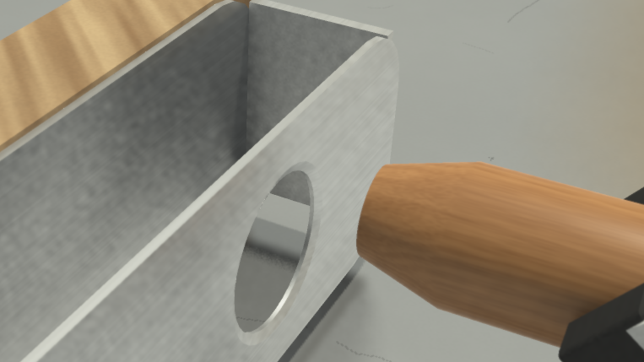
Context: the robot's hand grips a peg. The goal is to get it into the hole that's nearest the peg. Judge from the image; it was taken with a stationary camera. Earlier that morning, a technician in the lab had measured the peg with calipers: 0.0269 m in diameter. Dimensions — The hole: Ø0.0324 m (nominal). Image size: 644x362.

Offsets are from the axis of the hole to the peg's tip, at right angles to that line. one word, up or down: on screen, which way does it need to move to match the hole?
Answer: down
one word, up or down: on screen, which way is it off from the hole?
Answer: up
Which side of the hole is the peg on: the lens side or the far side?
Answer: the lens side
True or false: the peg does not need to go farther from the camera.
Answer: False
